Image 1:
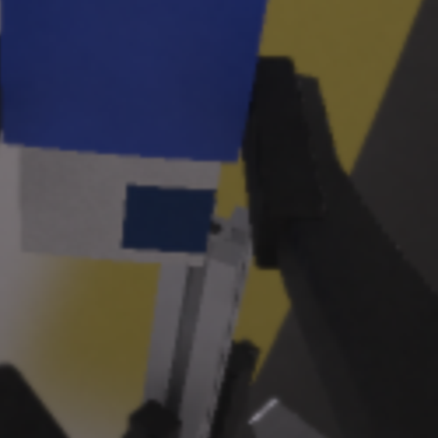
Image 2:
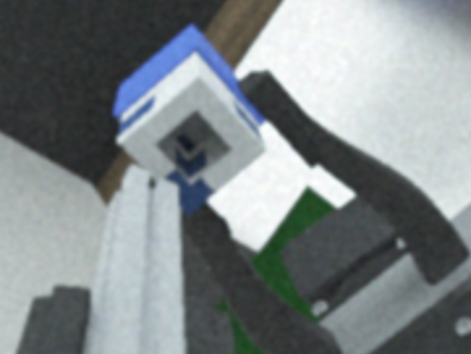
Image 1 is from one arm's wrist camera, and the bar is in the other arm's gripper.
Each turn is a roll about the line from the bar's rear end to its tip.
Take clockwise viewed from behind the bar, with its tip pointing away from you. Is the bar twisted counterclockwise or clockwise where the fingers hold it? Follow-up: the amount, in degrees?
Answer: clockwise, 22 degrees

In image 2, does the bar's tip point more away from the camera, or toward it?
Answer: away
